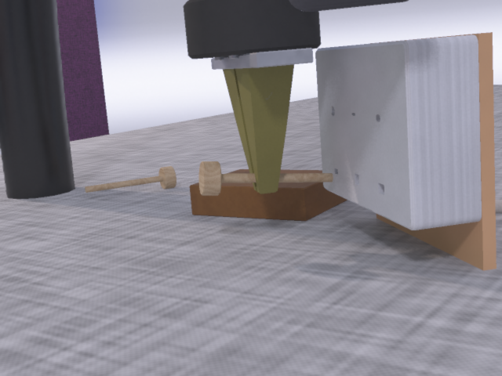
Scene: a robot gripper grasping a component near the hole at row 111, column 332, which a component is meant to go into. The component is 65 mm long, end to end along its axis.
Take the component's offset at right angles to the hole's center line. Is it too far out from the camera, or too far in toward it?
Too far out from the camera, 5 mm.

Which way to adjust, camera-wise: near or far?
Near.

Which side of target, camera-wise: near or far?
Far.

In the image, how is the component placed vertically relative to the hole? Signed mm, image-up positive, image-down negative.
-32 mm

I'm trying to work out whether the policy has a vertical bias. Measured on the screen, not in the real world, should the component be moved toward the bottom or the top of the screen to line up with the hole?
Top

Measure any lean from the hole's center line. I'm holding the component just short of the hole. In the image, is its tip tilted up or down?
Down

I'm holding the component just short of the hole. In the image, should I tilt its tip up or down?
Up
